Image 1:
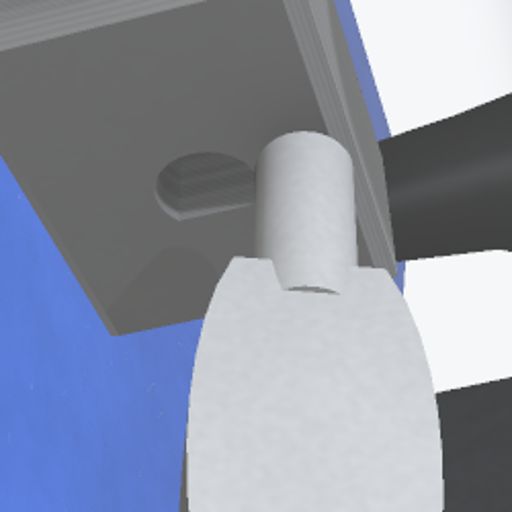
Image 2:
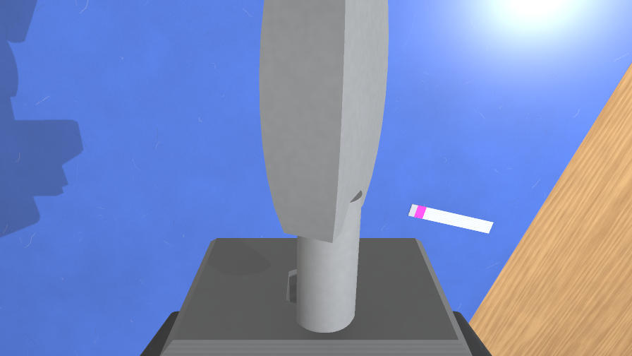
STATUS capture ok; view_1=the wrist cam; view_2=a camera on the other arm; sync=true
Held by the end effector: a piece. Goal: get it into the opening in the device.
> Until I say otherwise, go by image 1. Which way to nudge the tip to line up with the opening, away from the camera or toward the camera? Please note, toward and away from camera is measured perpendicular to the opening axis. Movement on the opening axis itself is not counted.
away
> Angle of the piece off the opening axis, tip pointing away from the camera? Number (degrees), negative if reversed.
+1
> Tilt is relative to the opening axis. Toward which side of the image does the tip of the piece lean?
Right
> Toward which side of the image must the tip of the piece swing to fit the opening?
Left
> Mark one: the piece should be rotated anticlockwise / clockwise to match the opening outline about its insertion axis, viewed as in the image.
anticlockwise
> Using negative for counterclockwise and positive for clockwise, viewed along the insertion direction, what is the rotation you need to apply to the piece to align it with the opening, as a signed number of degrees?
-22°
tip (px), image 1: (304, 165)
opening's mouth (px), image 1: (207, 190)
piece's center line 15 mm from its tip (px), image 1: (305, 322)
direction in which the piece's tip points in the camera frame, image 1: [-0.01, -0.71, 0.70]
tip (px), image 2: (323, 313)
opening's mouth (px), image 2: (306, 284)
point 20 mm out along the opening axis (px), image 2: (305, 141)
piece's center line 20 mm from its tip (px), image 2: (328, 144)
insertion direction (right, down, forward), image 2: [0.00, 0.93, 0.36]
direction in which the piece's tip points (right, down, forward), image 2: [-0.02, 0.94, 0.33]
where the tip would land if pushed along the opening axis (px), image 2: (323, 326)
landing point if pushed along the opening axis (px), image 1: (302, 148)
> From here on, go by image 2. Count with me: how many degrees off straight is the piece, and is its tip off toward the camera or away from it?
2 degrees, toward the camera.
